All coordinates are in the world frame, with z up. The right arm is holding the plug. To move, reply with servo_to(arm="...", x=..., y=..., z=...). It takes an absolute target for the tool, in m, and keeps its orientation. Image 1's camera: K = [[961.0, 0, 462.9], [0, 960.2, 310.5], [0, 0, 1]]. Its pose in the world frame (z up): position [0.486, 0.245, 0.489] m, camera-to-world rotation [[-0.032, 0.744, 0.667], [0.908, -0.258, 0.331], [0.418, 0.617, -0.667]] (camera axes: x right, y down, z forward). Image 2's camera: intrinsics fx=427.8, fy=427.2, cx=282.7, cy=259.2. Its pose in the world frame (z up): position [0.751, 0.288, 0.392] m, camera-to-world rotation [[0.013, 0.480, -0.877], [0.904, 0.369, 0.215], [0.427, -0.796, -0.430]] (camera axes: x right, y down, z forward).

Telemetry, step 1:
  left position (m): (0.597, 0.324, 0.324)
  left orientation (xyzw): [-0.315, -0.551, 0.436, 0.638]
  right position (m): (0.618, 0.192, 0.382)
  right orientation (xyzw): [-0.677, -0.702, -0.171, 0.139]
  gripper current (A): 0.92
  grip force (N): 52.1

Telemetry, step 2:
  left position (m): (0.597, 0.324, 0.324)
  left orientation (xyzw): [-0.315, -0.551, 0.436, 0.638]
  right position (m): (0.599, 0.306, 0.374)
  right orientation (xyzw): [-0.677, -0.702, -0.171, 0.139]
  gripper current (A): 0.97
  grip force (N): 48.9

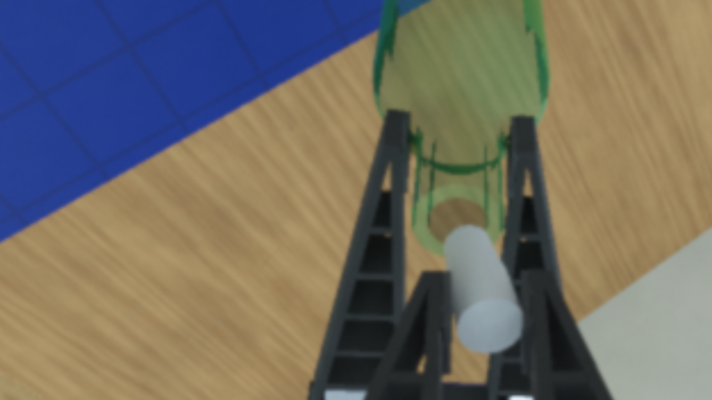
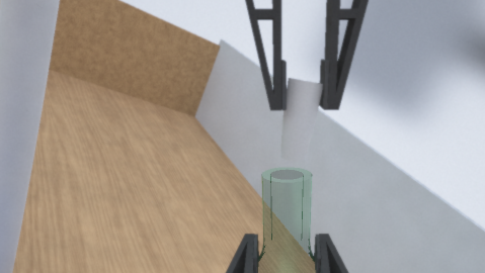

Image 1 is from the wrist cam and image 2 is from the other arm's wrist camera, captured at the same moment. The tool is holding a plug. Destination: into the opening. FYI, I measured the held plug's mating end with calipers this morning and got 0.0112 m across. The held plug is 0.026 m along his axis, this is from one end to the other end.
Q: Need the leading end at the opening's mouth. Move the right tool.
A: servo_to(arm="right", x=0.598, y=0.307, z=0.368)

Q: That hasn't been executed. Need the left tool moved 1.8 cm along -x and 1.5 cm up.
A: servo_to(arm="left", x=0.579, y=0.324, z=0.339)
